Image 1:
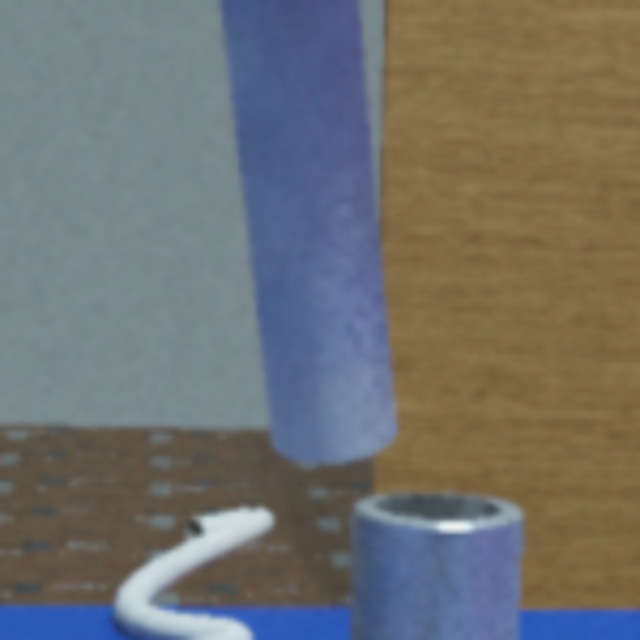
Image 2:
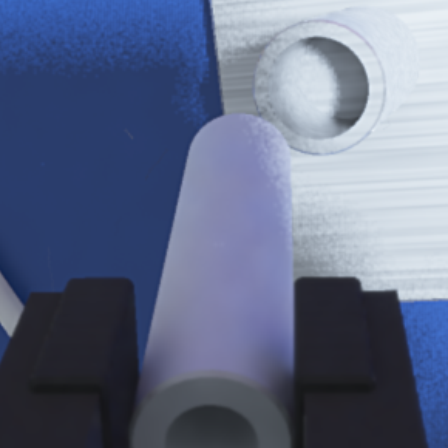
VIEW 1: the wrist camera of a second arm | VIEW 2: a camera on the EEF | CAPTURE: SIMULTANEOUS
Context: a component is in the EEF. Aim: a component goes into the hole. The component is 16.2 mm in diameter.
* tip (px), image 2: (239, 162)
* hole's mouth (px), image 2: (318, 88)
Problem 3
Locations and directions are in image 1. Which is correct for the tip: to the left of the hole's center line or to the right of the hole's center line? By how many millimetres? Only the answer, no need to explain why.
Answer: left, 13.7 mm
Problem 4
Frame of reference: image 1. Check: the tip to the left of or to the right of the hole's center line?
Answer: left
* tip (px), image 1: (334, 435)
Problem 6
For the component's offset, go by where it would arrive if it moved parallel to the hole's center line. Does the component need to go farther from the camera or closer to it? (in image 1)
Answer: Closer to the camera, by 7.3 mm.
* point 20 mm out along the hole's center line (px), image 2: (288, 105)
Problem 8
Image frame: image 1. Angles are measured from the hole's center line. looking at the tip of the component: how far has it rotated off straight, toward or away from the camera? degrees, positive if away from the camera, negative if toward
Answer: +16°
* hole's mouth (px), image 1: (438, 507)
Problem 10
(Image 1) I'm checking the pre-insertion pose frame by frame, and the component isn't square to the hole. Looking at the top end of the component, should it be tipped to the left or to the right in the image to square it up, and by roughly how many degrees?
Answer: To the right, about 6°
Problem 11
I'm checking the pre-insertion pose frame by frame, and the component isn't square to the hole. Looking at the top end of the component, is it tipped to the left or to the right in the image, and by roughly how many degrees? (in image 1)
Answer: To the left, about 6°
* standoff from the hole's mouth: 7.6 mm
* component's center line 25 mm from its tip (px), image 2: (233, 227)
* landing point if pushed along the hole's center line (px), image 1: (332, 493)
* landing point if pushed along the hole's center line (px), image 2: (252, 153)
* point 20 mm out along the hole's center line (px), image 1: (444, 350)
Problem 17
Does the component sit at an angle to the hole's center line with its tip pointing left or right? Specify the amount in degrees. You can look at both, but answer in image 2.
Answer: left, 13°
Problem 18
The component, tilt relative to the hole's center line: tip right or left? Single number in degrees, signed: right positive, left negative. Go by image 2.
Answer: -13
